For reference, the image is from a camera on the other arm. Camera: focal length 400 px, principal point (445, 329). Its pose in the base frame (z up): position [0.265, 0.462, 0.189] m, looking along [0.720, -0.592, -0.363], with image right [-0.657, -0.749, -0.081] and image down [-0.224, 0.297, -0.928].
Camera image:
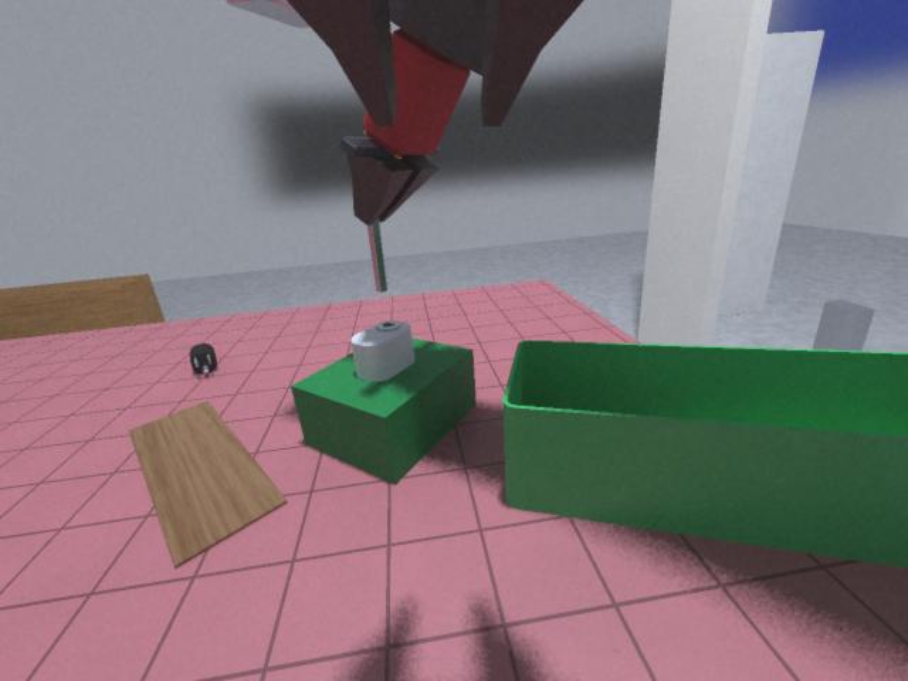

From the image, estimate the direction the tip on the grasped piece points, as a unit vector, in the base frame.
[0.15, -0.08, -0.98]
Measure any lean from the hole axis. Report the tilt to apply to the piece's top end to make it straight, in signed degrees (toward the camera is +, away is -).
-10°
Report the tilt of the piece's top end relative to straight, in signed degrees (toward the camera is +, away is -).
+10°
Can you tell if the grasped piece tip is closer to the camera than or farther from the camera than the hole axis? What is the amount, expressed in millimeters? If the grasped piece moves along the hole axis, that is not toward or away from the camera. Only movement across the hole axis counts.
Can't tell exactly from this view: probably between 1.0 mm closer and 13.0 mm farther. I'd look again from closer, or from another side.
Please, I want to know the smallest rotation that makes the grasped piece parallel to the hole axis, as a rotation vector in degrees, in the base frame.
[5, 9, 0]
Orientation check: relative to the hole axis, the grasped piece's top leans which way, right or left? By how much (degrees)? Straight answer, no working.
1° right
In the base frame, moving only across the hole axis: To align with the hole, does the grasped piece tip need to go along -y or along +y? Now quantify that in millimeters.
2.5 mm +y
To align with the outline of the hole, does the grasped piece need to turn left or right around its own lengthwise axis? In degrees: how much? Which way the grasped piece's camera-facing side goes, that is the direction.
Can't tell exactly from this view: somewhere between 43° left and 10° right. I'd look again from closer, or from another side.
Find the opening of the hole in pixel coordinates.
(388, 324)
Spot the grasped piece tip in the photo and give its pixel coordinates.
(382, 290)
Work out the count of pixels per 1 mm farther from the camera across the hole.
0.4
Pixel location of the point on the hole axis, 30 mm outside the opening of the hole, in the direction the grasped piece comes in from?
(382, 286)
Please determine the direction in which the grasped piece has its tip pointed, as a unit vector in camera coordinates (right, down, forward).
[0.04, 0.86, 0.52]
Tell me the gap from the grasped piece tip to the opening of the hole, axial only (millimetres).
26.0
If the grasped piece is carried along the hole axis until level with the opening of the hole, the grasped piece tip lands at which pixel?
(386, 322)
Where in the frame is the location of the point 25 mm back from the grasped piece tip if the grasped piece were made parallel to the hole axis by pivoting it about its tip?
(377, 257)
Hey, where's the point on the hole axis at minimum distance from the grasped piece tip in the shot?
(383, 292)
